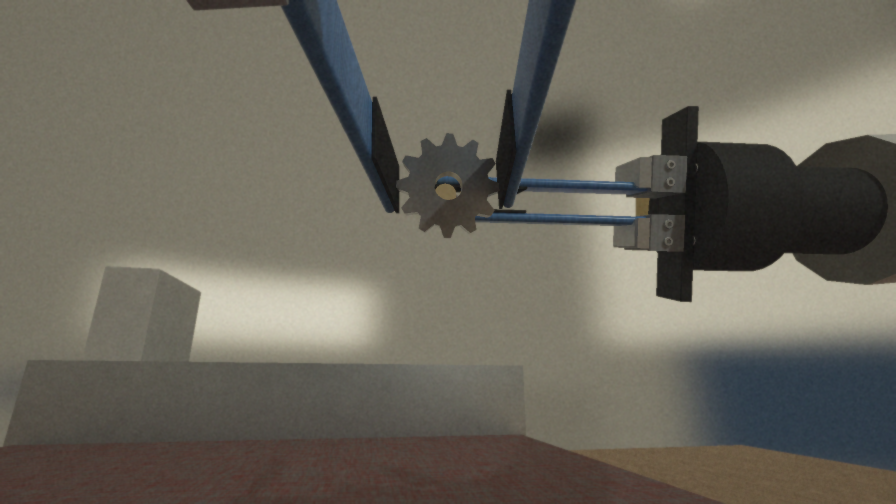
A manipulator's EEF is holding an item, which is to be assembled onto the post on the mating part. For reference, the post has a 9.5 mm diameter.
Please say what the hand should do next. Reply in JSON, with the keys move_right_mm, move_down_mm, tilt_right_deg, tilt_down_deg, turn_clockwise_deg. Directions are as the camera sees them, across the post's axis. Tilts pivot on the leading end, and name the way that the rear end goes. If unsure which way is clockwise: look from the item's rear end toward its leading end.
{"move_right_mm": -1.7, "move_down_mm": -0.6, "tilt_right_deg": -3, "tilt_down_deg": 0, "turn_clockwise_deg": 0}
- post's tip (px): (445, 194)
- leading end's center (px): (447, 189)
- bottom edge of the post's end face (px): (445, 205)
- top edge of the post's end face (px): (445, 183)
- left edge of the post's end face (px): (434, 194)
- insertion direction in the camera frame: [0.03, -0.02, 1.00]
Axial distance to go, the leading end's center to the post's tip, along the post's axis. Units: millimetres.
Unclear when looking along the axis: probably 7 to 27 mm. A look from the side would help.
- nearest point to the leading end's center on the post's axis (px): (443, 187)
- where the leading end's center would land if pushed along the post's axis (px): (449, 196)
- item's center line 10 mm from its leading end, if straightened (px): (446, 185)
